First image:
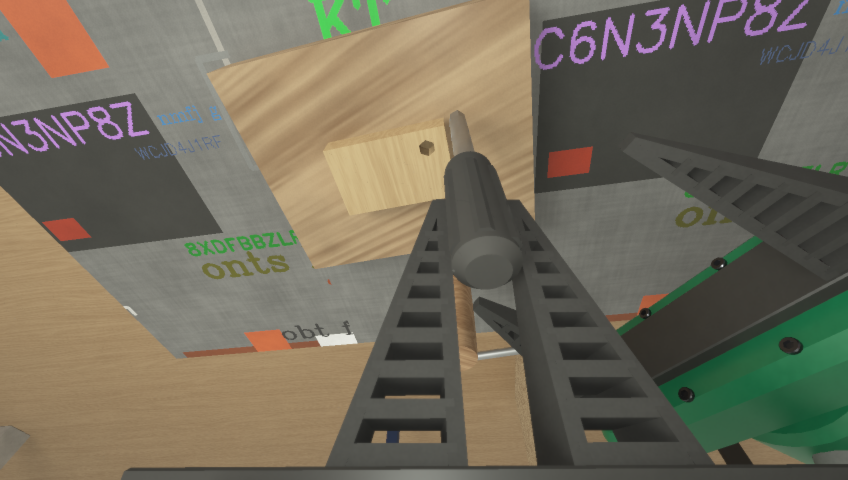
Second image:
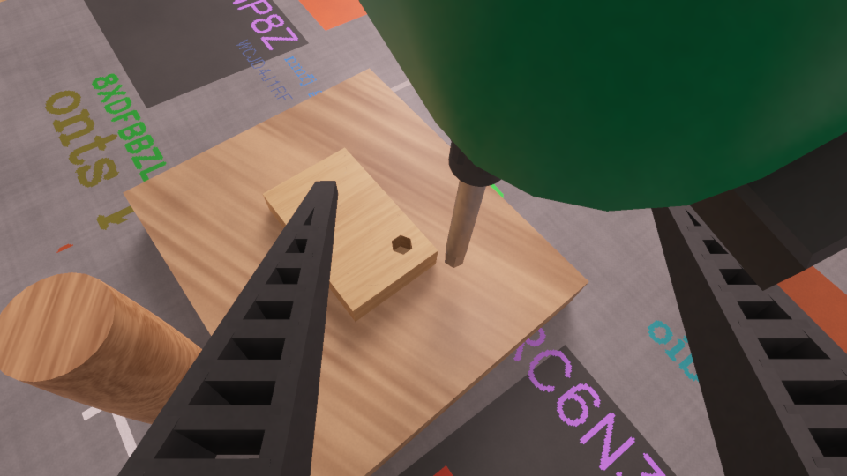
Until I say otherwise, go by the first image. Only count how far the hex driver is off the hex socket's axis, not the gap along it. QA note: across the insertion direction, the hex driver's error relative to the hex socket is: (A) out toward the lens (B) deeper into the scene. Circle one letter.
A
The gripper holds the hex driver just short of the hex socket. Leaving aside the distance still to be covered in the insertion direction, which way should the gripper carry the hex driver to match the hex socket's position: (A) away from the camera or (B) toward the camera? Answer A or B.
A
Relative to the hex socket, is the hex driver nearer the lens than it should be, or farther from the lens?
Nearer
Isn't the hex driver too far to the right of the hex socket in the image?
Yes
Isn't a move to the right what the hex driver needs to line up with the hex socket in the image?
No
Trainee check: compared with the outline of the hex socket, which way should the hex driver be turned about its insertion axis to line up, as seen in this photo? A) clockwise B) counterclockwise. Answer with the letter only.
B
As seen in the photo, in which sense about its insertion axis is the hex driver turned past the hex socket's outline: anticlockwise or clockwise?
clockwise
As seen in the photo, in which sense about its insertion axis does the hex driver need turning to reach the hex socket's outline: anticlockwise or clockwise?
anticlockwise
